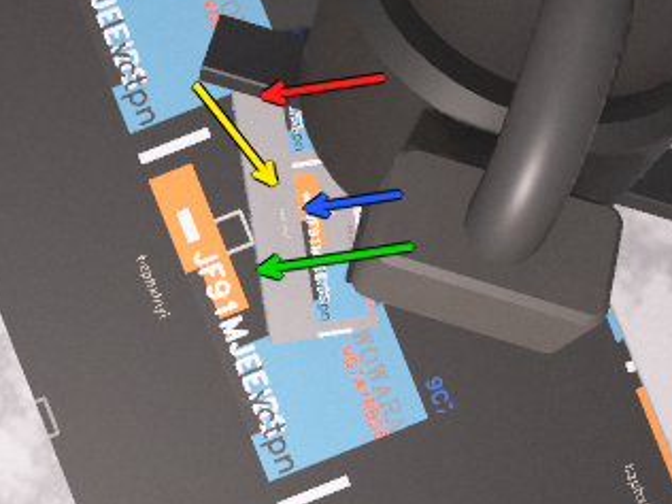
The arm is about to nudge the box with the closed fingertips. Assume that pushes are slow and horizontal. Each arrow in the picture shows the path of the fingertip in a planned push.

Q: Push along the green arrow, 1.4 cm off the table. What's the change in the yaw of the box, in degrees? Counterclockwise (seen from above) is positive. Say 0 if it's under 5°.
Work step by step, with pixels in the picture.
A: The push goes from (410, 246) to (261, 269).
In the picture, it goes mostly left.
The center of mass is at (301, 208).
The push's line passes below the center of mass.
Pushing left, below the center of mass, turns it clockwise.
Answer: -28
